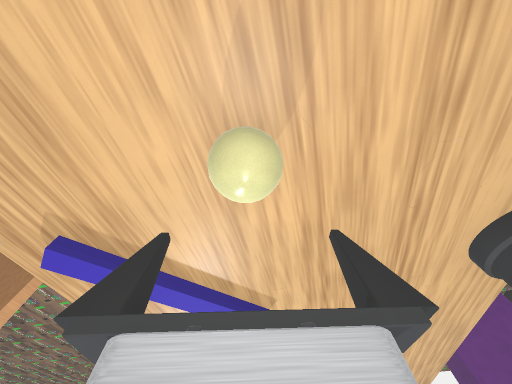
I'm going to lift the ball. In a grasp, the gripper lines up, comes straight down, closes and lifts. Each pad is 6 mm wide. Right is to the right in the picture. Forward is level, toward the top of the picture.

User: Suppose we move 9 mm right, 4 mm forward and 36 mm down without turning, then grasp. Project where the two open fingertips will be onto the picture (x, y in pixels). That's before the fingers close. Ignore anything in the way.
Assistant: (199, 191) and (325, 189)

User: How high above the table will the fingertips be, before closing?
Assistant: 21 mm

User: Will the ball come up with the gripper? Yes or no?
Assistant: No

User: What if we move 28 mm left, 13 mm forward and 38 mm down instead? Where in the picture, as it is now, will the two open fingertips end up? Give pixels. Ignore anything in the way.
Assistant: (140, 179) and (271, 178)

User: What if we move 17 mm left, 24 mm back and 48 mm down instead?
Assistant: (174, 213) and (282, 212)

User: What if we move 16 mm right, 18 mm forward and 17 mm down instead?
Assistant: (200, 188) and (354, 187)

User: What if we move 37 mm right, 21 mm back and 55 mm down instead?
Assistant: (243, 204) and (346, 202)

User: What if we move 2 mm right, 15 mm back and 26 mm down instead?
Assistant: (190, 223) and (316, 221)

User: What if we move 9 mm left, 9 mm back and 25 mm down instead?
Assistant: (172, 217) and (301, 215)

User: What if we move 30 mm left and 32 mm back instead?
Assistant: (131, 274) and (270, 271)
